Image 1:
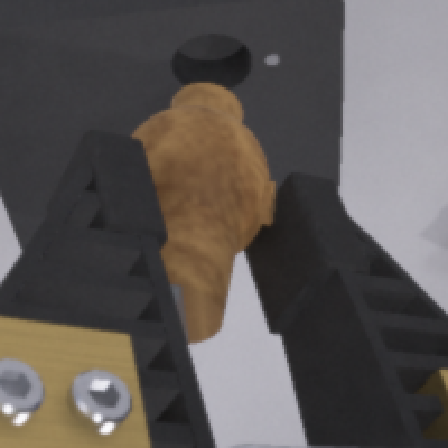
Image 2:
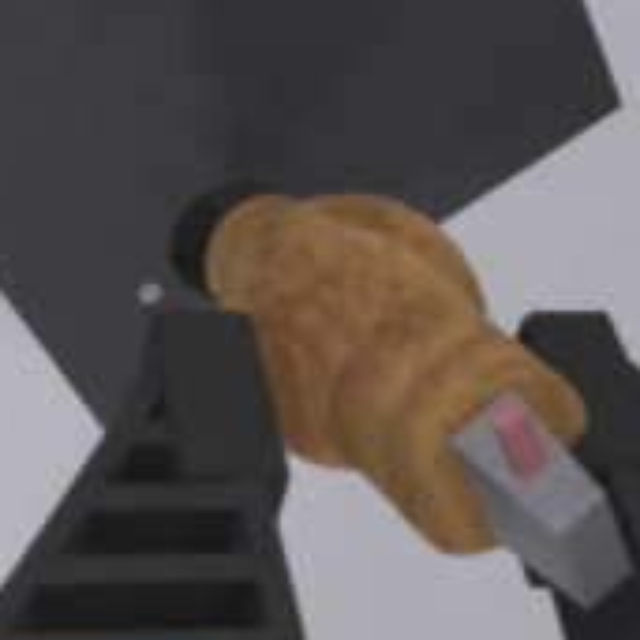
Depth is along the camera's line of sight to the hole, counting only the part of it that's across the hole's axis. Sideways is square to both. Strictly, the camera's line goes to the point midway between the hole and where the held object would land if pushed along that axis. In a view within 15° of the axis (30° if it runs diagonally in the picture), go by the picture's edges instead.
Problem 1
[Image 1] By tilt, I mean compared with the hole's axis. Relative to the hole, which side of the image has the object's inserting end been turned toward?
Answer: Right

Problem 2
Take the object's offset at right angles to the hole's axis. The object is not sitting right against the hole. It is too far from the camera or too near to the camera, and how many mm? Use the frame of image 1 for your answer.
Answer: Too far from the camera, by 2.5 mm.

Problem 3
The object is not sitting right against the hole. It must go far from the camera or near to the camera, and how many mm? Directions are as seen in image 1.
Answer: Near to the camera, by 2.5 mm.

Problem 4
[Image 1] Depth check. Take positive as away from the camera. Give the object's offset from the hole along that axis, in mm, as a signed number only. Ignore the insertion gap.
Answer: +2.5

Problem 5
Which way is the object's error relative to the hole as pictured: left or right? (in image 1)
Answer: Left

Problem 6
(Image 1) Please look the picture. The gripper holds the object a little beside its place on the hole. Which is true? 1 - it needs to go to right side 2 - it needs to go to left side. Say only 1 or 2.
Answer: 1

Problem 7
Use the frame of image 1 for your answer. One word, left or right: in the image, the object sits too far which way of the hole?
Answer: left
